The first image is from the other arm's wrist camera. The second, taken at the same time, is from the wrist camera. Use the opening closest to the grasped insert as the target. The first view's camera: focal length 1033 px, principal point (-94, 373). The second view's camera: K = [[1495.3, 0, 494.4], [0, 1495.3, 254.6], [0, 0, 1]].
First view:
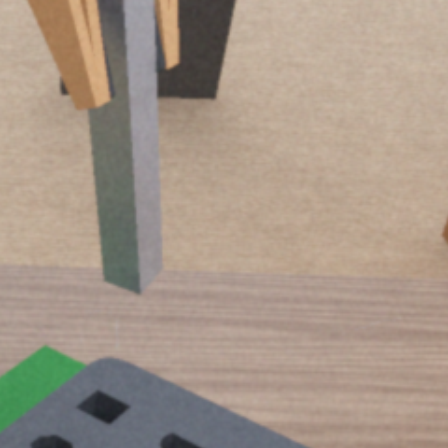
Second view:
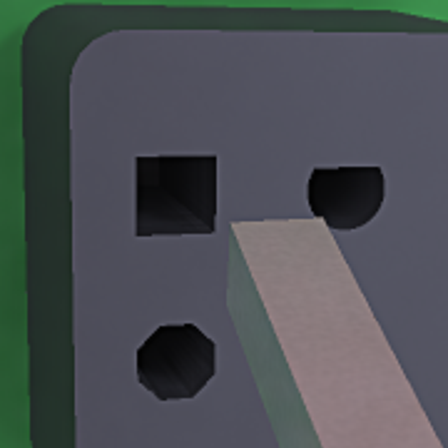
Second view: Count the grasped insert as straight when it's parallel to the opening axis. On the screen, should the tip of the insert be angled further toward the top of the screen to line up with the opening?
No
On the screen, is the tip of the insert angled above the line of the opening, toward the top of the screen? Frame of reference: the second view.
Yes
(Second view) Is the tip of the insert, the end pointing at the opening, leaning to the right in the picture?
Yes
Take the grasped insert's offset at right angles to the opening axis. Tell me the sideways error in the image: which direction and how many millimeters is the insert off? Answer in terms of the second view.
Right, 2 mm
